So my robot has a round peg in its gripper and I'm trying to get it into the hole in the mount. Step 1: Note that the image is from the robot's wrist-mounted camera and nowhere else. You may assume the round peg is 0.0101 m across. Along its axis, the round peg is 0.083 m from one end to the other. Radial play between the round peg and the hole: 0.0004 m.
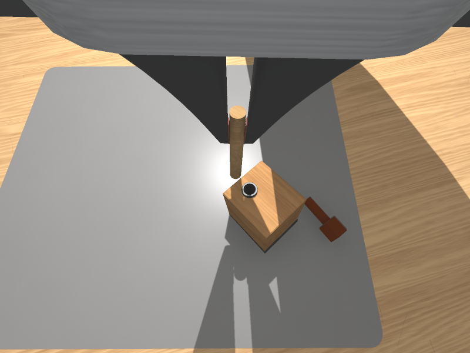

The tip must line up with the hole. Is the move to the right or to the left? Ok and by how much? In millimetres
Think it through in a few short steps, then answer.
Tip at (235, 174), hole at (249, 189)
Gap along the axis ≈ 2.5 mm
Pushed straight in, it lands at (235, 175)
Its miss has a component of 11.9 px to the left
Scale that way ≈ 1.11 px/mm
Offset = 11.9 / 1.11 = 10.7 mm
Answer: 10.7 mm right

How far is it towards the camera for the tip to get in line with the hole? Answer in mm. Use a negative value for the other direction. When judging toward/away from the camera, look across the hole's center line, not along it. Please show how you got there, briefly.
Tip at (235, 174), hole at (249, 189)
Gap along the axis ≈ 2.5 mm
Pushed straight in, it lands at (235, 175)
Its miss has a component of 15.5 px further from the camera
Scale that way ≈ 1.0 px/mm
Offset = 15.5 / 1.0 = 15.5 mm
Answer: 15.5

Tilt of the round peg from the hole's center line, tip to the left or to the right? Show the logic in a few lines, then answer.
Tip at (235, 174)
50 mm back along its center line: (236, 143)
If it were straight, that would be at (229, 141)
The difference has a component of 6.5 px to the right
At about 1.39 px/mm, that's 6.5 / 1.39 = 4.7 mm
Its rear end leans asin(4.7 / 50) = 5° that way, so its tip points to the left
Answer: Left
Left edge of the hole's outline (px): (243, 189)
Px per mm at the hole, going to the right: 1.1
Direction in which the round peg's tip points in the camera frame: [-0.01, 0.44, 0.90]
